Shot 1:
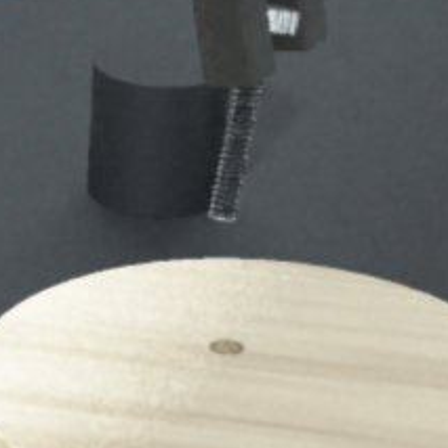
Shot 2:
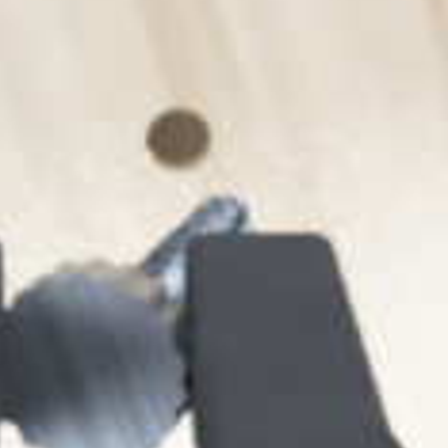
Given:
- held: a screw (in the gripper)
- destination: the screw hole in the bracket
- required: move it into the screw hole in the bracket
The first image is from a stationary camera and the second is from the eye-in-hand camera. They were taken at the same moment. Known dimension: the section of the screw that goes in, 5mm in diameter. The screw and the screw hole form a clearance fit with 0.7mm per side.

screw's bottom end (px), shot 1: [221, 218]
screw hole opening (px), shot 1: [226, 347]
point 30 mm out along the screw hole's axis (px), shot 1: [237, 193]
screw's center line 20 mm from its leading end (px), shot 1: [244, 106]
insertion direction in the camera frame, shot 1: [-0.01, 0.89, 0.45]
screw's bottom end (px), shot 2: [225, 221]
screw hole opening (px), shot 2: [178, 140]
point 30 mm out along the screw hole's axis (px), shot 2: [203, 214]
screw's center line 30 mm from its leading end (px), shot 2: [121, 333]
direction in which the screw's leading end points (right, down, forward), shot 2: [0.32, -0.16, 0.93]
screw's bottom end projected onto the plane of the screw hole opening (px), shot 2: [200, 157]
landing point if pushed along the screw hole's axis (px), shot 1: [212, 349]

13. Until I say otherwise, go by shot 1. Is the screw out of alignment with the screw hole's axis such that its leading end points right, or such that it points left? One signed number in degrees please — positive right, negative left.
-8

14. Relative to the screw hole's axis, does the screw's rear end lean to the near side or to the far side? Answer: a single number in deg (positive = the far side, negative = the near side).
16

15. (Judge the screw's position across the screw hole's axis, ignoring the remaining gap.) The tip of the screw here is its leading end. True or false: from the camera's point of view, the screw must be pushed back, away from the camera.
True

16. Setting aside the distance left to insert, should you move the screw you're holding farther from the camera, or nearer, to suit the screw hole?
Farther

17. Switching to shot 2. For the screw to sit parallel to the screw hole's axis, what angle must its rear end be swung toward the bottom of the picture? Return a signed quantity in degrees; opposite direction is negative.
0

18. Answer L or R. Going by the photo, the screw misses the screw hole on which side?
R

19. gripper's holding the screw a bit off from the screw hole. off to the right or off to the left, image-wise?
to the right
